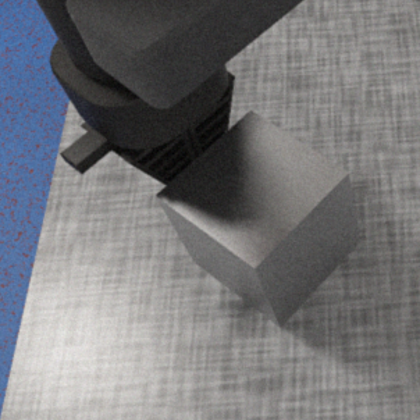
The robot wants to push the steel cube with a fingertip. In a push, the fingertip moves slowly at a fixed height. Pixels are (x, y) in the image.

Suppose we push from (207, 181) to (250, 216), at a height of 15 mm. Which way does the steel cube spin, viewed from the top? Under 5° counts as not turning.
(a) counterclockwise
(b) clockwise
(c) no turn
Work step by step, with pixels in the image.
In the image, it goes mostly right.
The center of mass is at (265, 220). Projected to the push's height, it's at (271, 236).
The push's line passes through the center of mass.
Pushing right, through the center of mass, slides it with almost no turn.
Answer: c
